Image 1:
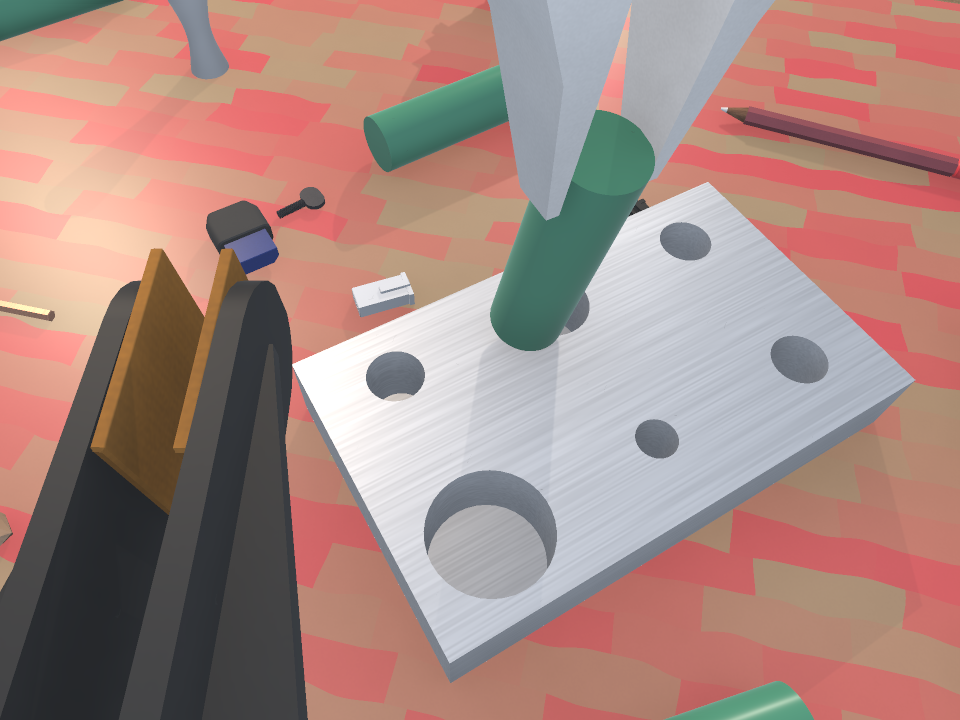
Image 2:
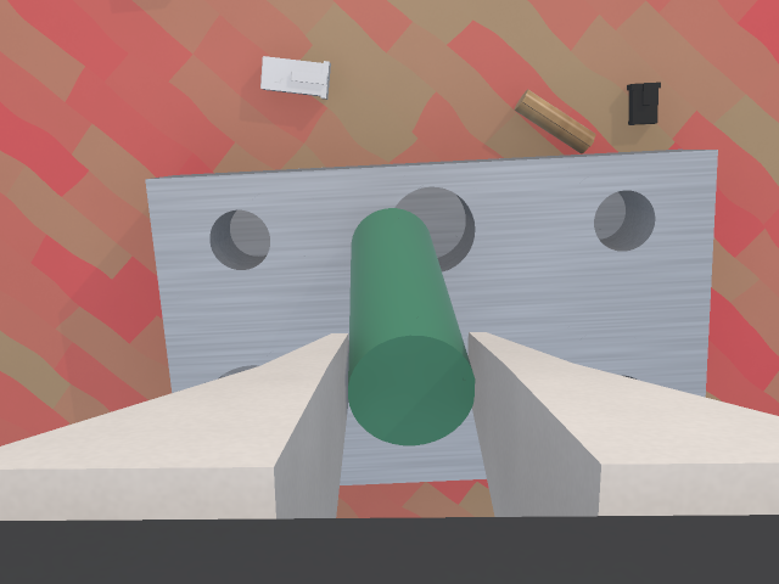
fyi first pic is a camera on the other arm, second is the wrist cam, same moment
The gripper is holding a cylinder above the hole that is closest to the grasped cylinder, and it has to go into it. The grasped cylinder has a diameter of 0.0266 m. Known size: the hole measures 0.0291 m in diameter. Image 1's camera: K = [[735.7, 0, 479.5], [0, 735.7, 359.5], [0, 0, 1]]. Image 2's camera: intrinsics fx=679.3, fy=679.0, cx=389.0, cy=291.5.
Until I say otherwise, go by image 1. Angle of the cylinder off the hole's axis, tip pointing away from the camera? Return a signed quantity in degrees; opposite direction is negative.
7

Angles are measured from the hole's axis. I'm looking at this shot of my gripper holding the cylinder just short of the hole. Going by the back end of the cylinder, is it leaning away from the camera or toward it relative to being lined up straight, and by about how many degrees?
Toward the camera, 7°

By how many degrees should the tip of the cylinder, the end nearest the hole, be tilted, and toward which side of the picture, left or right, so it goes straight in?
9° to the right

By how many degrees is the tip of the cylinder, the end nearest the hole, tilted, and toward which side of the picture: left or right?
9° to the left

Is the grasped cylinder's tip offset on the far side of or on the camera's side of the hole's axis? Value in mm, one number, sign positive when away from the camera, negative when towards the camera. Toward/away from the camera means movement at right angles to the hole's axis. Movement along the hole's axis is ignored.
-11.8

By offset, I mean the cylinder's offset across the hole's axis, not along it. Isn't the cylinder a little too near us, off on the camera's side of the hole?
Yes
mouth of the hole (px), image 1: (550, 303)
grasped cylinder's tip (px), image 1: (526, 317)
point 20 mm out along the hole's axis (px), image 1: (556, 268)
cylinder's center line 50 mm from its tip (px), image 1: (562, 239)
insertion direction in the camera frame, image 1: [-0.03, 0.55, 0.84]
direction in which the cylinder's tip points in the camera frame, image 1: [-0.16, 0.41, 0.90]
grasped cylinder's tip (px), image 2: (391, 247)
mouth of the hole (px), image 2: (431, 230)
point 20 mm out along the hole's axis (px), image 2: (435, 238)
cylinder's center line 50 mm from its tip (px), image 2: (400, 311)
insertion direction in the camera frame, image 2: [0.00, -0.21, 0.98]
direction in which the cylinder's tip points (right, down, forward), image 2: [-0.04, -0.40, 0.92]
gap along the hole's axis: 5.3 mm
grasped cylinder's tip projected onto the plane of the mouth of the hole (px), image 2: (391, 244)
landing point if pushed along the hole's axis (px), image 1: (525, 326)
